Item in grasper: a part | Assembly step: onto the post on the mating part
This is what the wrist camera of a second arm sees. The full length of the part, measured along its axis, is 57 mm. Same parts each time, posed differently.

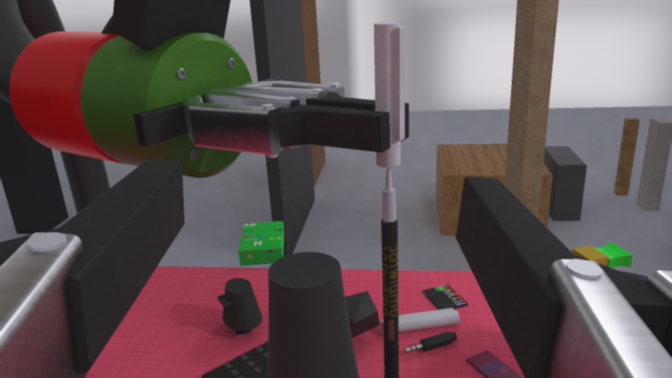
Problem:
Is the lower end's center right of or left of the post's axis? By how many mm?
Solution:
Left, 0.1 mm

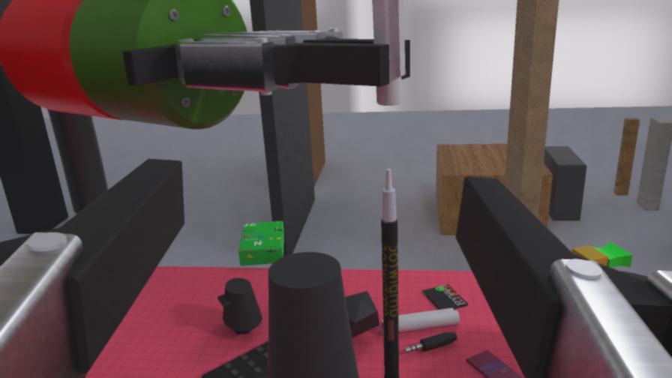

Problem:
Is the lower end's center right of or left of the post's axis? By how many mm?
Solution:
Right, 0.7 mm
